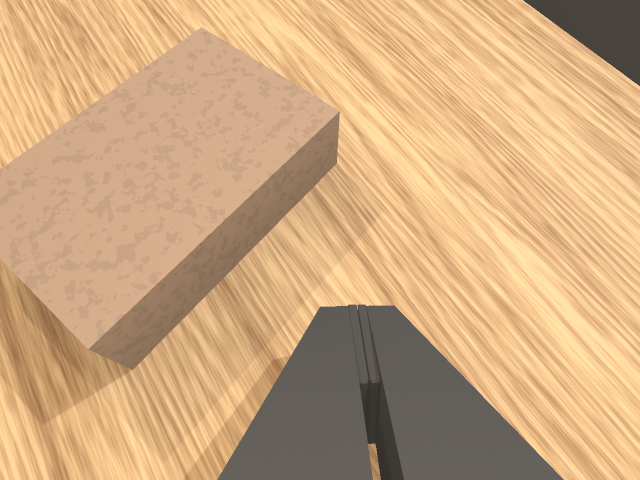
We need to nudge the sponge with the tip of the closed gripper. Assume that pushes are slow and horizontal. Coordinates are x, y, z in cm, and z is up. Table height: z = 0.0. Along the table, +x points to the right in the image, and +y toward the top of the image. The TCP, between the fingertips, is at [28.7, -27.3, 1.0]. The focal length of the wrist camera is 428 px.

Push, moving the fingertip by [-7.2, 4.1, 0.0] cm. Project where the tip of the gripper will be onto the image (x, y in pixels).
[116, 200]

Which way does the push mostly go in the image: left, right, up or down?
left

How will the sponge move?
It slides, and turns clockwise by about 40° (seen from above).

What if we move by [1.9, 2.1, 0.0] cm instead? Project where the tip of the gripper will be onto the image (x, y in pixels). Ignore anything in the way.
[421, 259]

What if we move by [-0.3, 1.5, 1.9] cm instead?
[345, 249]
